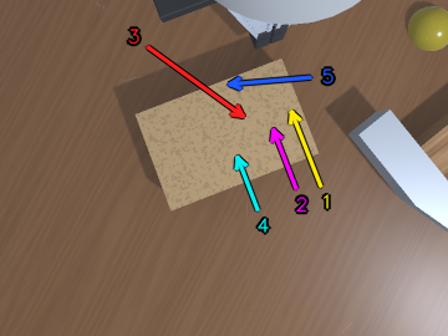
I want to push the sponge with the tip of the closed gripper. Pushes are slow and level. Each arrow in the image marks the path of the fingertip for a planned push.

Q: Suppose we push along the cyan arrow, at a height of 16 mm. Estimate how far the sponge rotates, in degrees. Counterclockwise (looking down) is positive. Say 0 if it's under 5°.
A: 0
